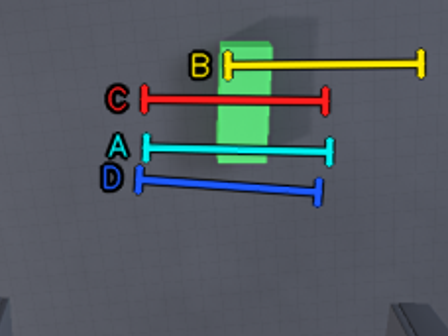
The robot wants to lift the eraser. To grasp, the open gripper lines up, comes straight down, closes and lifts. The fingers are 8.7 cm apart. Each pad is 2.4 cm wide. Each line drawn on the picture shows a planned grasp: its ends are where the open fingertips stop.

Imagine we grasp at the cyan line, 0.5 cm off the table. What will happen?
It's held firmly, and lifts cleanly.
